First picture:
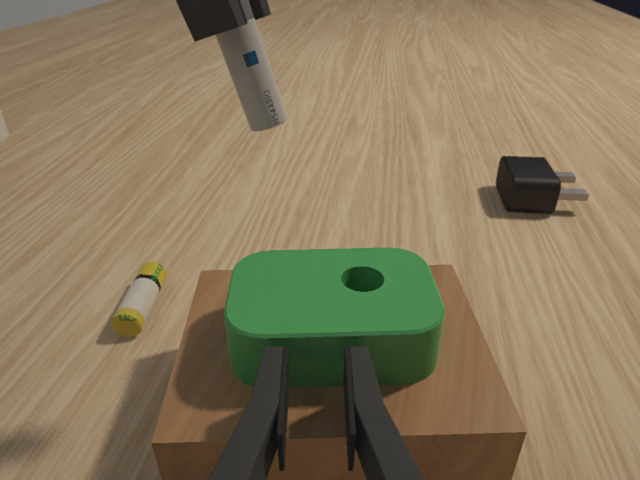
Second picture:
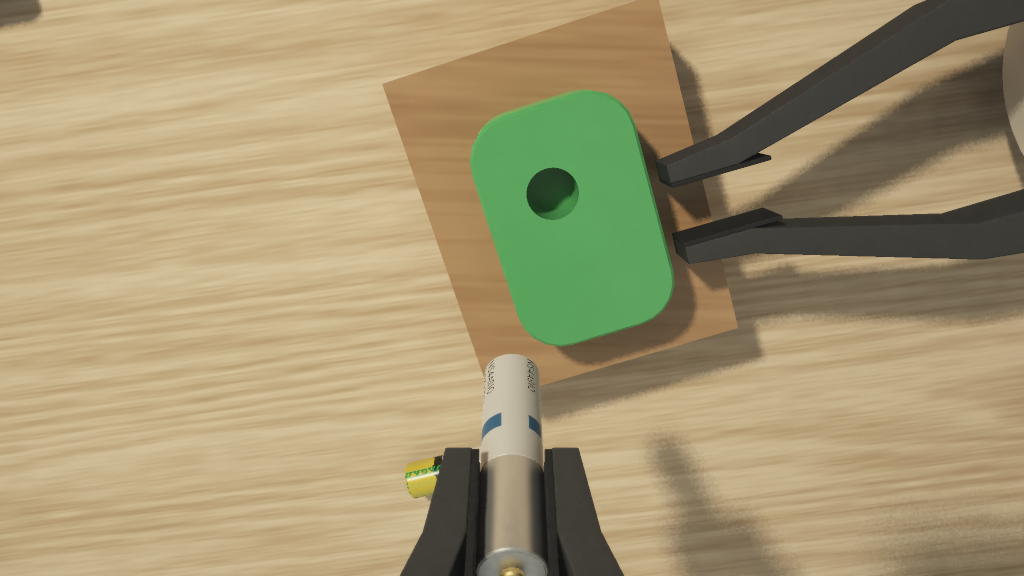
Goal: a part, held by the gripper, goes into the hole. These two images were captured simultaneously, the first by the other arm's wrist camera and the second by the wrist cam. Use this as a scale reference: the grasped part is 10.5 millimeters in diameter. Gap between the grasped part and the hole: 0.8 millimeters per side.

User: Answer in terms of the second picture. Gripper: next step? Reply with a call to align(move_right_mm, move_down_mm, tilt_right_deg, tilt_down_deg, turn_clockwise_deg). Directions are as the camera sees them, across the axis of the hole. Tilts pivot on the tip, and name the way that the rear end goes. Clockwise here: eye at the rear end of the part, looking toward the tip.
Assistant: align(9.8, -28.8, 1, -18, 0)
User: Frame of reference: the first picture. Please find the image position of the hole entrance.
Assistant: [362, 278]
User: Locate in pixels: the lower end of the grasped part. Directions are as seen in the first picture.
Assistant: [269, 124]
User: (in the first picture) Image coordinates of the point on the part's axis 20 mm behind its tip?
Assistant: [242, 49]
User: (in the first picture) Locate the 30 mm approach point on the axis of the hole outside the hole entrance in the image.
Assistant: [367, 180]
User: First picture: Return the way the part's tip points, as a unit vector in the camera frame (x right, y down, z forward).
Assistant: [0.30, 0.86, 0.42]
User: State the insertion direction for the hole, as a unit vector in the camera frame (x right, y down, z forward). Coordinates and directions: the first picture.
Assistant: [0.01, 0.85, 0.52]
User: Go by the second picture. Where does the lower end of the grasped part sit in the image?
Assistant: [511, 374]
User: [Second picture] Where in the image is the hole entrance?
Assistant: [552, 194]
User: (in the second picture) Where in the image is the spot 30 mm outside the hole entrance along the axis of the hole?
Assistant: [562, 217]
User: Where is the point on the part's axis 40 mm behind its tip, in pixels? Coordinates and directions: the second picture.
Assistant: [511, 550]
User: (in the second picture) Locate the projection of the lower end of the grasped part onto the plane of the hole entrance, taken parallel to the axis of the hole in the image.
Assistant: [510, 313]
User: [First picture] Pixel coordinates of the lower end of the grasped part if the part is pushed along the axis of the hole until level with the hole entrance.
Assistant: [277, 246]
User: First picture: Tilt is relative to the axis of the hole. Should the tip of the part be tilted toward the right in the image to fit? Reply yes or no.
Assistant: no
